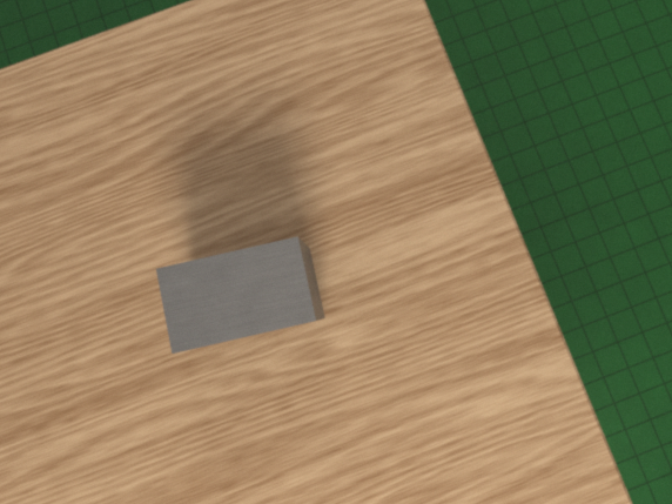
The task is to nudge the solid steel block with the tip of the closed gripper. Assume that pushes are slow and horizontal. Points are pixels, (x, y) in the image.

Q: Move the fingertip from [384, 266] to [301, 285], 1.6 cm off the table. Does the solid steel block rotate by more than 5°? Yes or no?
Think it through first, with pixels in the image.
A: In the image, it goes mostly left.
The center of mass is at [248, 295]. Projected to the push's height, it's at [254, 296].
The push's line passes through the center of mass.
Pushing left, through the center of mass, slides it with almost no turn.
Answer: No
